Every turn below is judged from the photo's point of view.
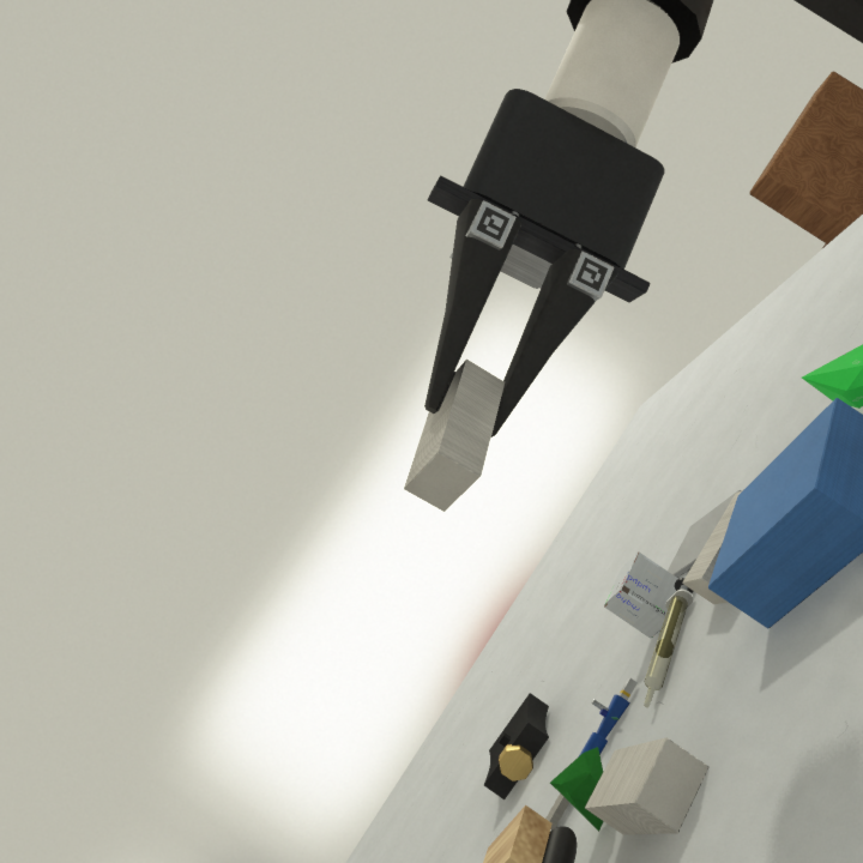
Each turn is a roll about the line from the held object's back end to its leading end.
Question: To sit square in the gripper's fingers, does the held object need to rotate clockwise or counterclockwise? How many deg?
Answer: counterclockwise, 7°
